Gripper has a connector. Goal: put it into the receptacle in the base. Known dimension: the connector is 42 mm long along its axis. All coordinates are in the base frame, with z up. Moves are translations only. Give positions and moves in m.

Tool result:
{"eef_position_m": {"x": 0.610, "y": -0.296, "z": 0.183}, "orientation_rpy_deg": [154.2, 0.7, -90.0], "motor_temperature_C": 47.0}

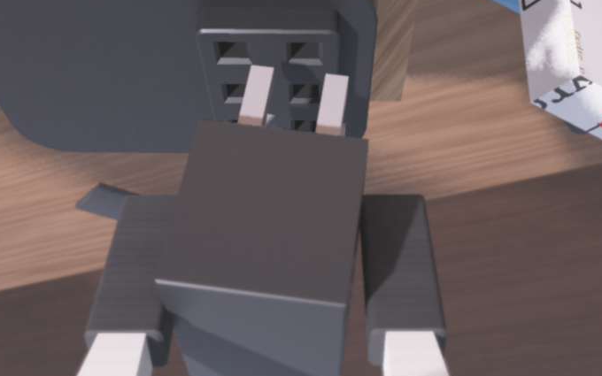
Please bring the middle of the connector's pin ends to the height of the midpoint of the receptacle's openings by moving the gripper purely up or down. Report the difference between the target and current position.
{"x": 0.000, "y": 0.000, "z": -0.008}
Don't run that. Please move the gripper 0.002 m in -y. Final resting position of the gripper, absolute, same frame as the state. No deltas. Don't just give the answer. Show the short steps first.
Now at {"x": 0.610, "y": -0.296, "z": 0.183}
Move by {"x": 0.000, "y": -0.002, "z": 0.000}
x: 0.610 + 0.000 = 0.610
y: -0.296 - 0.002 = -0.298
z: 0.183 + 0.000 = 0.183
=> {"x": 0.610, "y": -0.298, "z": 0.183}
